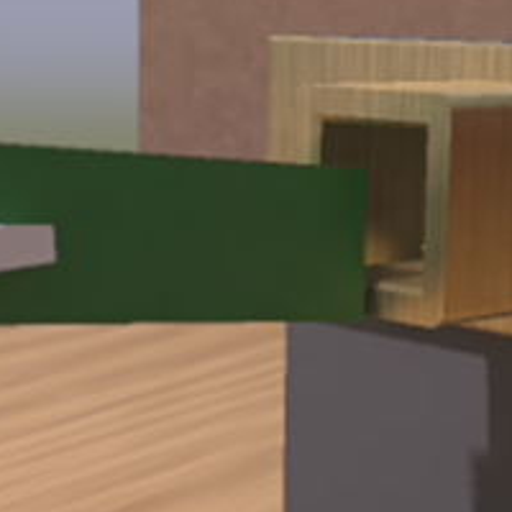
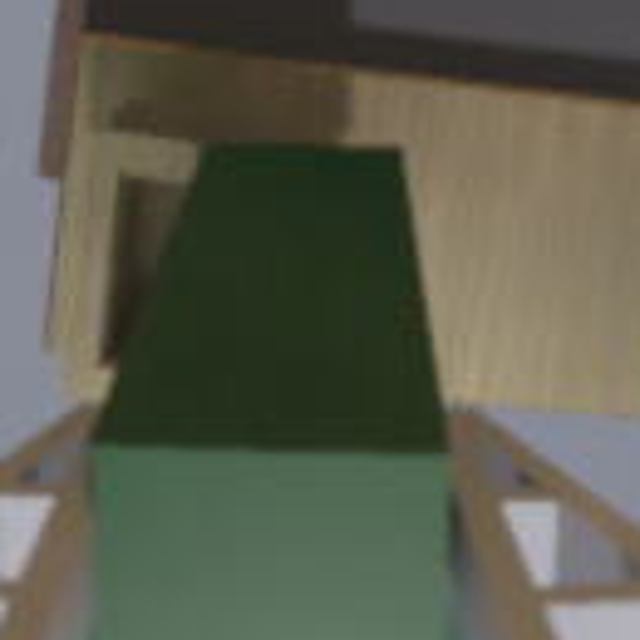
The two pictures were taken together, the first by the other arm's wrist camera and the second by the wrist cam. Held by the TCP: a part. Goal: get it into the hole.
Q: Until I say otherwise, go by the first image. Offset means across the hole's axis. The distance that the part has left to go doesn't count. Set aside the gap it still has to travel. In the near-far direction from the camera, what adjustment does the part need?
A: Move it nearer the camera.
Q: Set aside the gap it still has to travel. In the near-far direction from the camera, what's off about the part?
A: It's too far from the camera.
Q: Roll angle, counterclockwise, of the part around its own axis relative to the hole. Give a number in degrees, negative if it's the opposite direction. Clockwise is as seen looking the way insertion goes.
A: +7
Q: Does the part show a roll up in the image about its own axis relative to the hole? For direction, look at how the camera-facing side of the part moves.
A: Yes
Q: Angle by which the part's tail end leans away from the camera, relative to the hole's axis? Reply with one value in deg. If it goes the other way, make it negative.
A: -2
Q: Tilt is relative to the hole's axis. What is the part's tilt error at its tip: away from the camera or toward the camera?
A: The tip is off by 2° away from the camera.
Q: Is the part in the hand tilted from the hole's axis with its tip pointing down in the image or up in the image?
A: Down
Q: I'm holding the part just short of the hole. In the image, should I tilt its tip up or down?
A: Up
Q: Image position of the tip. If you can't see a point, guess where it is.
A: (311, 246)
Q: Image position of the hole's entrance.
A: (366, 203)
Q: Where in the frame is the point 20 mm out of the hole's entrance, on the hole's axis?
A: (265, 211)
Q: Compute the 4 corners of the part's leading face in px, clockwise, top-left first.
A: (262, 173), (365, 167), (363, 321), (261, 318)
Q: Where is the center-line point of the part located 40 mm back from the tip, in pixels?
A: (107, 240)
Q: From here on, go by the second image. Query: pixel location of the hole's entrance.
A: (210, 283)
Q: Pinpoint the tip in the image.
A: (302, 237)
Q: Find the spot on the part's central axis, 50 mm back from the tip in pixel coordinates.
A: (287, 396)
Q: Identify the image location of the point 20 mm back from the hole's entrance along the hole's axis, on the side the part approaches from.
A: (202, 324)
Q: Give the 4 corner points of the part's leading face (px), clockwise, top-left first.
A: (205, 141), (401, 144), (396, 329), (206, 325)
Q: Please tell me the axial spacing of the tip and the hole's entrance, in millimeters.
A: 2 mm
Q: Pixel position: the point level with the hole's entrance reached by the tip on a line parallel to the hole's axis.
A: (302, 234)
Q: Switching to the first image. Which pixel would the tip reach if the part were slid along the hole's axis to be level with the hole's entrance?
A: (319, 245)
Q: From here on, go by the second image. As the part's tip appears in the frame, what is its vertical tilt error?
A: Tip tilted up
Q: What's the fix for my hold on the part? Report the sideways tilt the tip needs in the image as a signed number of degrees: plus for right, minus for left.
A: -2°
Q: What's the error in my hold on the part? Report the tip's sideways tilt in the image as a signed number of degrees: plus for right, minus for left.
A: 2°
